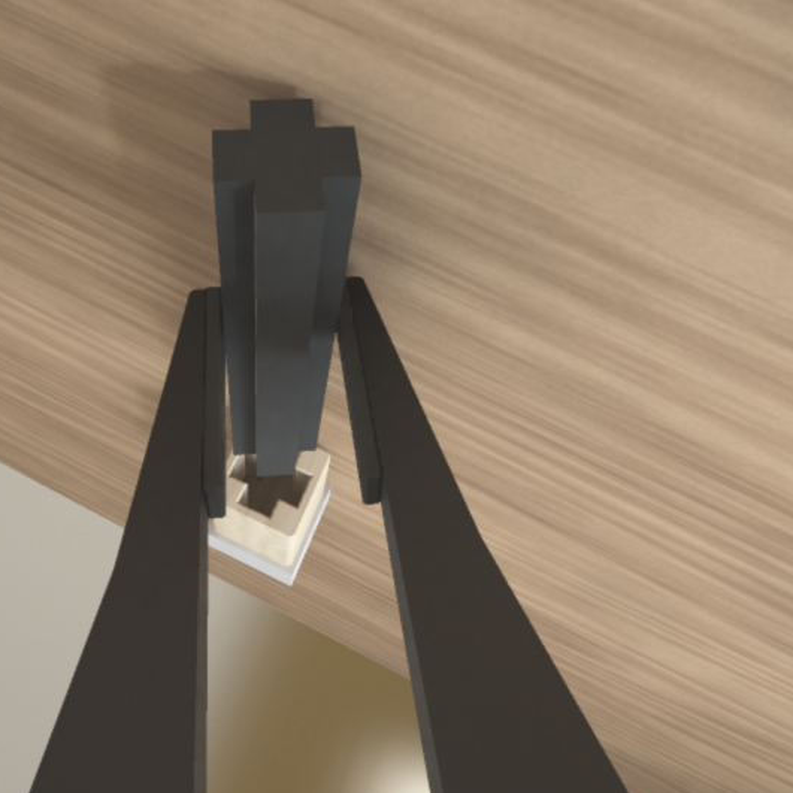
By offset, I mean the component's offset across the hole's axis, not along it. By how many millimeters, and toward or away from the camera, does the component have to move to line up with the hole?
0.9 mm toward the camera.
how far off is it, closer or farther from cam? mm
farther, 0.9 mm
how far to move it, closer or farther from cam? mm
closer, 0.9 mm
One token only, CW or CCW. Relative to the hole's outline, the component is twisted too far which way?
CCW
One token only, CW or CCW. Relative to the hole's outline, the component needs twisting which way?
CW
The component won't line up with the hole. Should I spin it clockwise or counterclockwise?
Spin it 29° clockwise.
